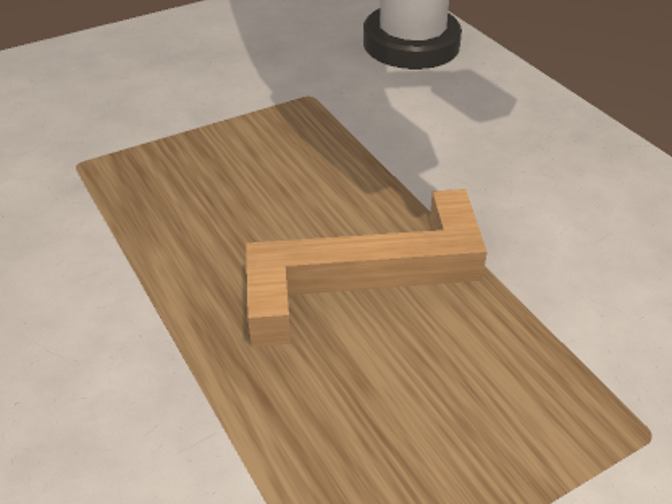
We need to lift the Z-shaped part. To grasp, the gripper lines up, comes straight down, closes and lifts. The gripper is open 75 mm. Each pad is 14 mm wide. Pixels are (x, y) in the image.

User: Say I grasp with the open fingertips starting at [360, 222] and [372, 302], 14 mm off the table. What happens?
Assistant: It's held firmly, and lifts cleanly.
